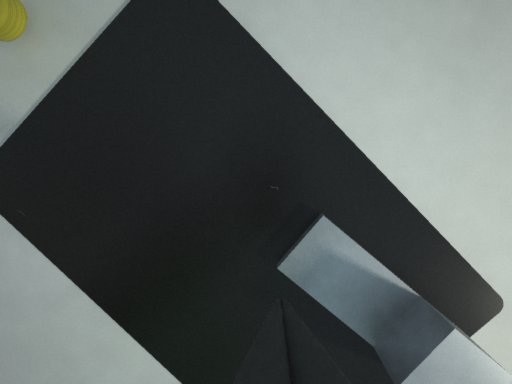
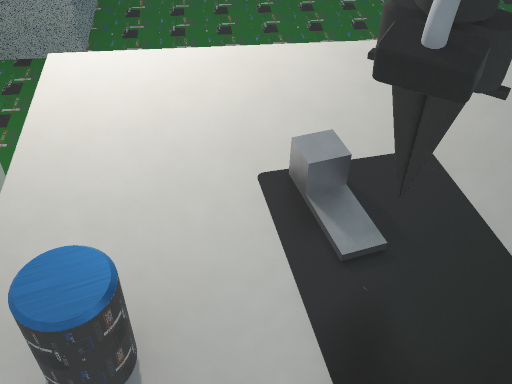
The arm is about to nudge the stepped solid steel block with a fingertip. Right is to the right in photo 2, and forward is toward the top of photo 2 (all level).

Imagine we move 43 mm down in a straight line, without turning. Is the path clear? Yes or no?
Yes
